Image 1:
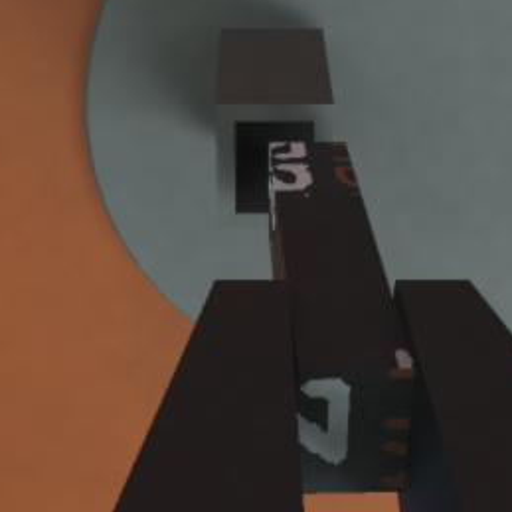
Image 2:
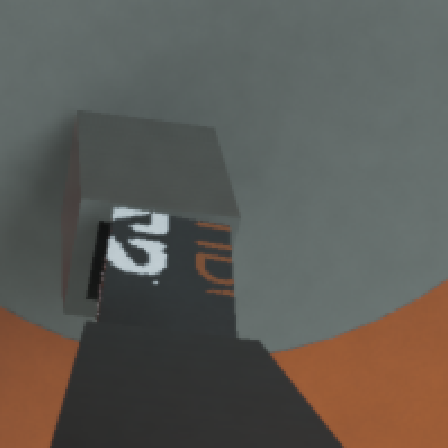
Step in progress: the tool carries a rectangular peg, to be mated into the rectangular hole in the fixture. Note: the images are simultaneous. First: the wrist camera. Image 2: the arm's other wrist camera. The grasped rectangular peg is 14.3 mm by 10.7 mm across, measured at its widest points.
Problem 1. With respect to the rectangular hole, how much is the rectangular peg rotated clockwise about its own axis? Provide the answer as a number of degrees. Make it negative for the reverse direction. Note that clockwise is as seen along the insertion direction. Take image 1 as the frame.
0

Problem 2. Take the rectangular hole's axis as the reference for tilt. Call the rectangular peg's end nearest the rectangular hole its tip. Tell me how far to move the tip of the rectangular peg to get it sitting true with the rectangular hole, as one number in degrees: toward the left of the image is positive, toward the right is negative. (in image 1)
-2°

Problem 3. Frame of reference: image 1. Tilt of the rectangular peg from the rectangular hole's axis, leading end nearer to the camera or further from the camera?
further

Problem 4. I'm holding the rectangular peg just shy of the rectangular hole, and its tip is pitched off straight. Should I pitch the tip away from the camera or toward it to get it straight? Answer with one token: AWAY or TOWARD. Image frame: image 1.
TOWARD

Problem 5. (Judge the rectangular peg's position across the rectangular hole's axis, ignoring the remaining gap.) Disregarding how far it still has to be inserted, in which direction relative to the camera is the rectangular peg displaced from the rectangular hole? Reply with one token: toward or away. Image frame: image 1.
away

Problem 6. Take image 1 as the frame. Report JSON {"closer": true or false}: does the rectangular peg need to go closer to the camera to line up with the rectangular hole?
{"closer": true}
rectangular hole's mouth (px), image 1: (273, 168)
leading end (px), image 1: (306, 189)
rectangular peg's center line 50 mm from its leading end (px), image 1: (342, 376)
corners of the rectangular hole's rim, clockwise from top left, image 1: (234, 121), (314, 121), (311, 213), (235, 213)
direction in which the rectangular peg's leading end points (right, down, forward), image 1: [-0.03, -0.48, 0.88]
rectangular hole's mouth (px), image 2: (149, 267)
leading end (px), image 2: (164, 255)
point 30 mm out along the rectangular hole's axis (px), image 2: (167, 396)
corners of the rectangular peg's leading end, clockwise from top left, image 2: (114, 206), (230, 225), (212, 302), (100, 284)
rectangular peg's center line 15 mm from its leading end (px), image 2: (161, 311)
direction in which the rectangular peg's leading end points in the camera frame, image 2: [0.10, -0.53, 0.84]
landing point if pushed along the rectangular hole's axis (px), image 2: (160, 236)
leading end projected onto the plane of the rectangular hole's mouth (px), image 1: (304, 172)

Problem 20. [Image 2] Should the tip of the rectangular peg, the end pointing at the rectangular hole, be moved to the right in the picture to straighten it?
No

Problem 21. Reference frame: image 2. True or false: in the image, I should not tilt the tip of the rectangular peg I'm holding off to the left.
False
